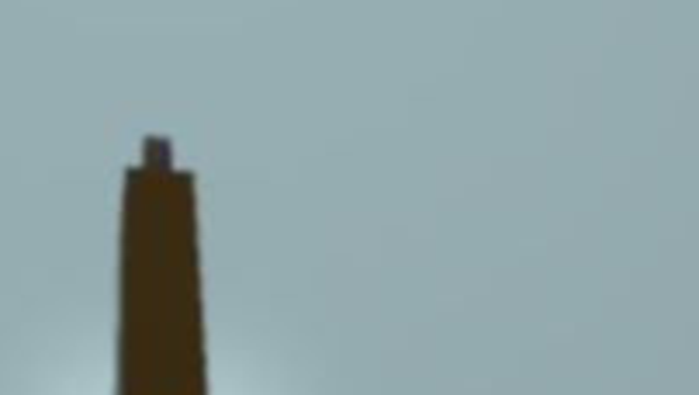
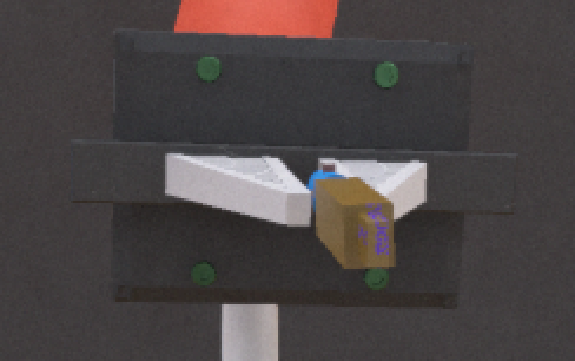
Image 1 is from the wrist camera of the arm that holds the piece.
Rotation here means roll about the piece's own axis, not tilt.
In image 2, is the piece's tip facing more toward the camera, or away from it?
Toward
